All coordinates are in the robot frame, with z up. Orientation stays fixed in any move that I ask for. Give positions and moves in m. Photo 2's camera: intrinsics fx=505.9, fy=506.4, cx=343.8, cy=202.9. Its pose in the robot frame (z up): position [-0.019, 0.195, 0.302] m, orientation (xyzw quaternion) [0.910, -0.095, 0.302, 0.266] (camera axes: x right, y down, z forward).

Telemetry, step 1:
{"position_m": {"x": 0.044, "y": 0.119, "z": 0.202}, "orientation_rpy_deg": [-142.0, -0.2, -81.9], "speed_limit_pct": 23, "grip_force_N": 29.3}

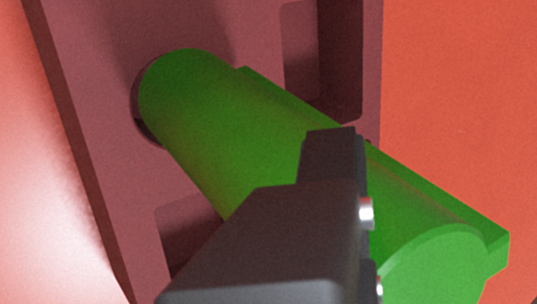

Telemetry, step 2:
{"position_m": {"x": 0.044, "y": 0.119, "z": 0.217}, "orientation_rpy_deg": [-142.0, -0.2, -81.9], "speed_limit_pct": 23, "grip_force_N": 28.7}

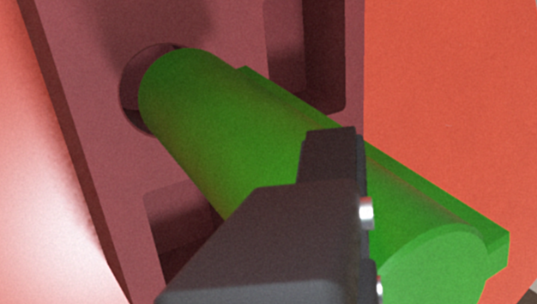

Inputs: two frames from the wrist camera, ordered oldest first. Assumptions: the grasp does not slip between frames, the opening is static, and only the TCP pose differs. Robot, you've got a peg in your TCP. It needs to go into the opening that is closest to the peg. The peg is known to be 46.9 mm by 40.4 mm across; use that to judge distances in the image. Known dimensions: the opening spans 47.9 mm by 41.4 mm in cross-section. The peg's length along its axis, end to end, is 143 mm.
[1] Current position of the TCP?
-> {"x": 0.044, "y": 0.119, "z": 0.217}
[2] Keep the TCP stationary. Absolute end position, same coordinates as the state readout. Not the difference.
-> {"x": 0.044, "y": 0.119, "z": 0.217}
